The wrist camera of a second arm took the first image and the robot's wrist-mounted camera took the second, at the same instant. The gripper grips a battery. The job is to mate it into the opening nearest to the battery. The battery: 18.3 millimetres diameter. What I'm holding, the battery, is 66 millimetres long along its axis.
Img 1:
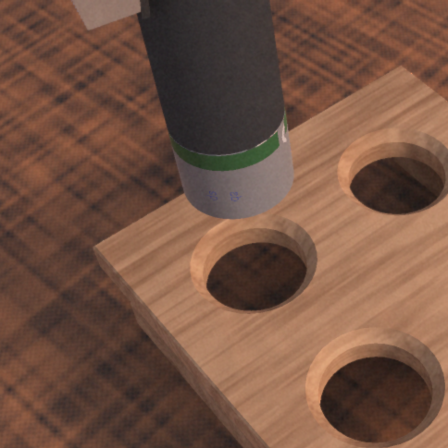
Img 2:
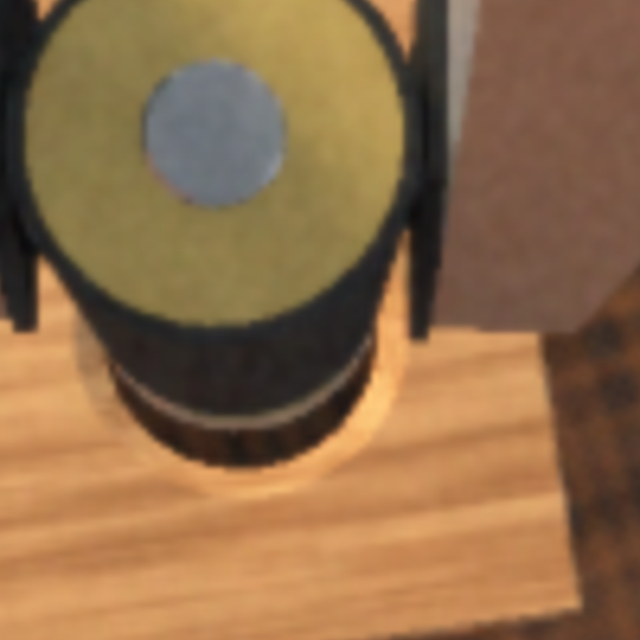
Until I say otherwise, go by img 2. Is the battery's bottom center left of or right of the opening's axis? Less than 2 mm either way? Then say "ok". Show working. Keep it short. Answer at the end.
Bottom at (235,284), opening at (240,329)
Gap along the axis ≈ 22.1 mm
Pushed straight in, it lands at (239,328)
Its miss has a component of 1.5 px left
Scale that way ≈ 14.5 px/mm
Offset = 1.5 / 14.5 = 0.1 mm
Answer: ok

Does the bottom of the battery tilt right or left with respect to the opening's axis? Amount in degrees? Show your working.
Bottom at (235,284)
50 mm back along its center line: (220,180)
If it were straight, that would be at (224,142)
The difference has a component of 3.4 px left
At about 20.89 px/mm, that's 3.4 / 20.89 = 0.2 mm
Its upper end leans asin(0.2 / 50) = 0° that way
Answer: 0°

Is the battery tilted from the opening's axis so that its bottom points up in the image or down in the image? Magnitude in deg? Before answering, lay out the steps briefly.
Bottom at (235,284)
50 mm back along its center line: (220,180)
If it were straight, that would be at (224,142)
The difference has a component of 38.5 px down in the image
At about 20.71 px/mm, that's 38.5 / 20.71 = 1.9 mm
Its upper end leans asin(1.9 / 50) = 2° that way, so its bottom points up in the image
Answer: up, 2°

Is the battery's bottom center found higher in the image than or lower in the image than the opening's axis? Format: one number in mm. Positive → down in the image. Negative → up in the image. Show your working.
Bottom at (235,284), opening at (240,329)
Gap along the axis ≈ 22.1 mm
Pushed straight in, it lands at (239,328)
Its miss has a component of 0.8 px up in the image
Scale that way ≈ 14.41 px/mm
Offset = 0.8 / 14.41 = 0.1 mm
Answer: -0.1
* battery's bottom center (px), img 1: (238,179)
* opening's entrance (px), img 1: (253,261)
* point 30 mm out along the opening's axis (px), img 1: (231,146)
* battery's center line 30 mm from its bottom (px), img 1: (208,32)
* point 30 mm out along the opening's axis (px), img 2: (236,267)
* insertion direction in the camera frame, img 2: [-0.03, 0.05, 1.00]
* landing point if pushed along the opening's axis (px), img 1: (254,261)
